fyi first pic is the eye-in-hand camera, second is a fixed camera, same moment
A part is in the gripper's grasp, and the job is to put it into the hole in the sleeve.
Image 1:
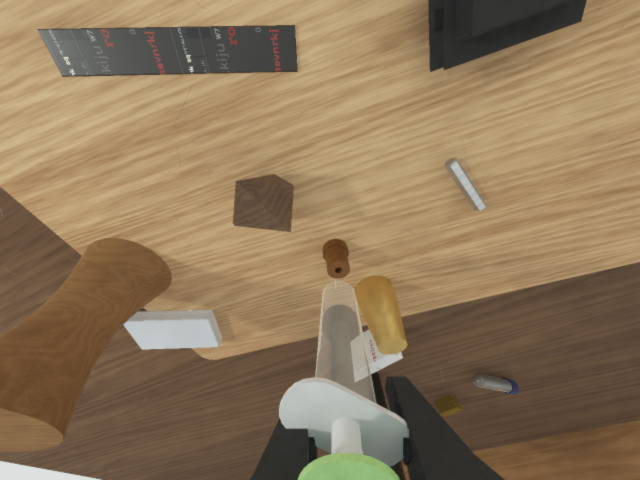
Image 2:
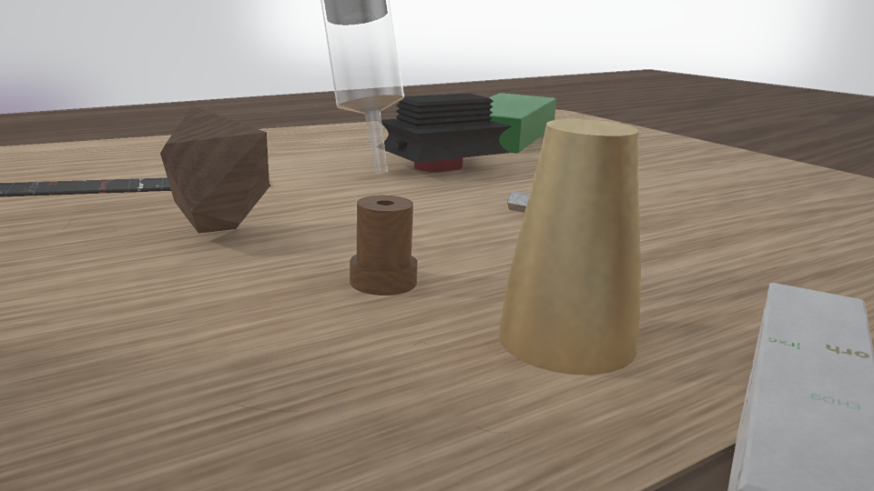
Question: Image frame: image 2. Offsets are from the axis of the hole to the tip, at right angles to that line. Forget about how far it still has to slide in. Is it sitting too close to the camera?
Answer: Yes

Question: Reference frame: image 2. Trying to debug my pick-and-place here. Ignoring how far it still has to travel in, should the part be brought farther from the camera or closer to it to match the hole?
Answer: Farther

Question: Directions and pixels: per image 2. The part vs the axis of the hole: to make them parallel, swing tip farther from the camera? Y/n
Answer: yes

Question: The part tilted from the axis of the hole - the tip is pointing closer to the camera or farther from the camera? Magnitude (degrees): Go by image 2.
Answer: closer, 17.4°

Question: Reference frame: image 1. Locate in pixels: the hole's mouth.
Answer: (338, 270)

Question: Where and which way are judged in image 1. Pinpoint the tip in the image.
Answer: (337, 280)

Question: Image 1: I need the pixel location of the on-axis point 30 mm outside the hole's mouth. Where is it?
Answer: (344, 302)

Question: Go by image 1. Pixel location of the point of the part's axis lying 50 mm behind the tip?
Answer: (340, 324)

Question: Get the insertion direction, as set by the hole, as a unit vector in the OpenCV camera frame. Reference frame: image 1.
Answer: [-0.05, -0.56, 0.83]

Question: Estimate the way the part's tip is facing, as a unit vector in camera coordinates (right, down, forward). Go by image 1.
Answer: [0.05, -0.26, 0.96]

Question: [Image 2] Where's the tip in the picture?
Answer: (381, 172)

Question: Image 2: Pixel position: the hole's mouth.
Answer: (385, 202)

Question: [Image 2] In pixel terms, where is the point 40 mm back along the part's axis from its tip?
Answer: (360, 38)

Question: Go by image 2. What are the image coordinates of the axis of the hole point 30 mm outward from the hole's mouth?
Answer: (387, 104)

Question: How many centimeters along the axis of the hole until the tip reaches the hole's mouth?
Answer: 0.98 cm

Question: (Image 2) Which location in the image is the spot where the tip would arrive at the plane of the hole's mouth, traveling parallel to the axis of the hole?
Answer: (380, 204)

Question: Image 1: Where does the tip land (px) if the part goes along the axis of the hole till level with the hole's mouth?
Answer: (336, 271)
